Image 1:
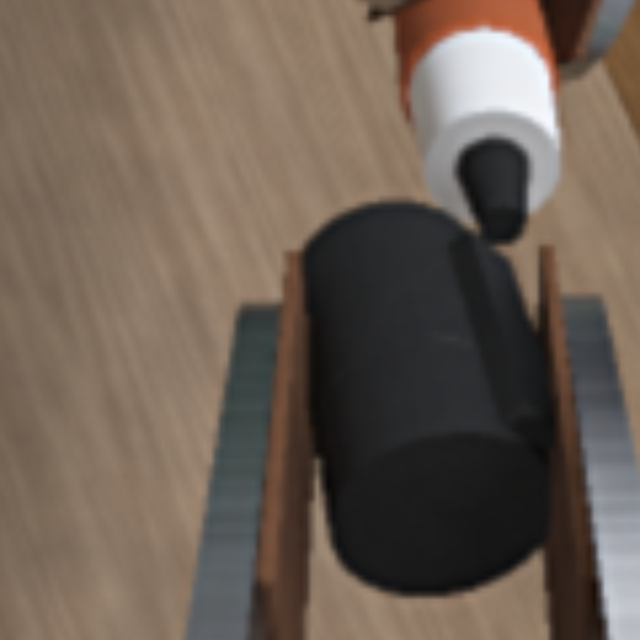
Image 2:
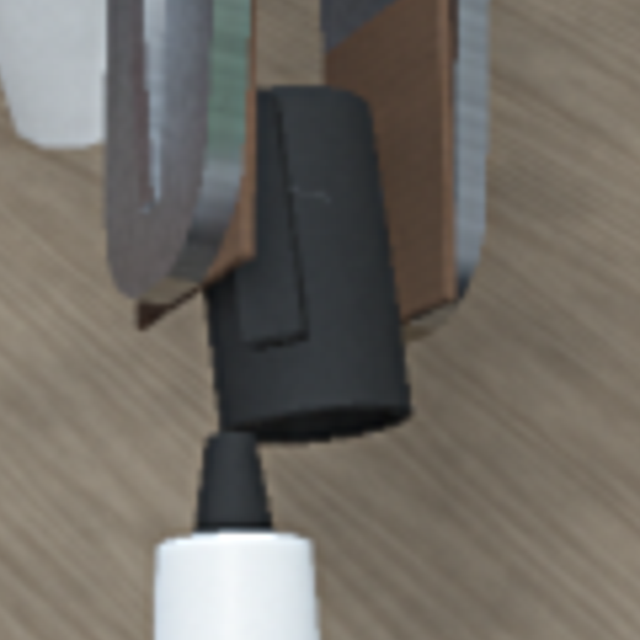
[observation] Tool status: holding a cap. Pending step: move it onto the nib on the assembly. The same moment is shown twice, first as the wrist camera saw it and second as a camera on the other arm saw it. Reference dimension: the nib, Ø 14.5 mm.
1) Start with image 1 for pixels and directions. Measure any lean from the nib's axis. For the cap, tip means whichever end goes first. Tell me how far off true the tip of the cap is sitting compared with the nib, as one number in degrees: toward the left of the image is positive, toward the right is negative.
6.0°
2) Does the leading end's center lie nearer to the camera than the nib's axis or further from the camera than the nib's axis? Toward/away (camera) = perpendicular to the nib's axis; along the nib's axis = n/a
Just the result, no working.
Further
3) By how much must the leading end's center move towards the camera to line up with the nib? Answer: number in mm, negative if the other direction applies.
+2.5
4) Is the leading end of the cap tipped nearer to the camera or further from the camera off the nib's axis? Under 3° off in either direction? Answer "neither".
neither
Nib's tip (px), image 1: [502, 226]
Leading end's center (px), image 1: [386, 279]
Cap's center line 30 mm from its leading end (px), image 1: [444, 516]
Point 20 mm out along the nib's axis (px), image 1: [526, 371]
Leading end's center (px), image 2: [316, 427]
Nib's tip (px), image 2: [230, 437]
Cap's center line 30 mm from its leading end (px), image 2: [278, 124]
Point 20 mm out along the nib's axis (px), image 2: [225, 221]
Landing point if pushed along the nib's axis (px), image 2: [317, 455]
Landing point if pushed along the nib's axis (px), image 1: [385, 262]
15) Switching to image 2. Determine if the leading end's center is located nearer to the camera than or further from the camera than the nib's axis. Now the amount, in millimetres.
Further, 8.2 mm
